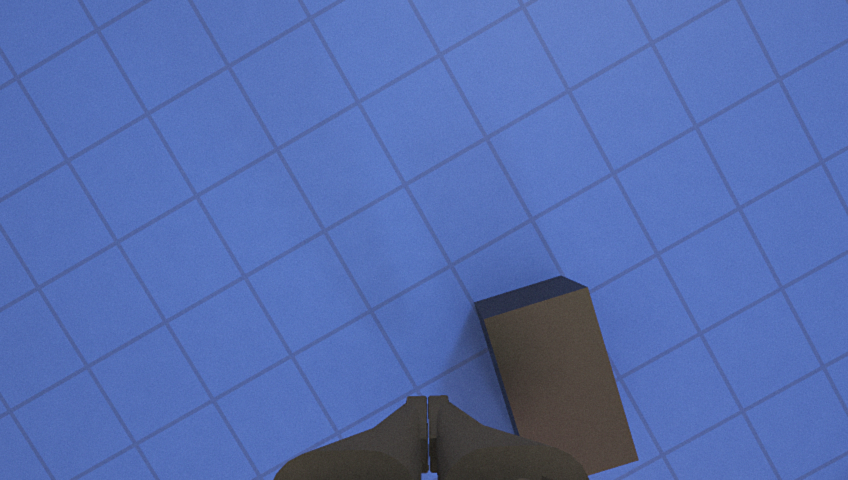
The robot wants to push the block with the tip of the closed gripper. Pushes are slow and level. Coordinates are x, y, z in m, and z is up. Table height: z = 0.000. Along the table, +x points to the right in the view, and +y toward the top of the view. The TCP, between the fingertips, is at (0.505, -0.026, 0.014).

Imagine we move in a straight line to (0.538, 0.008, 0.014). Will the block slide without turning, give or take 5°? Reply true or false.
false
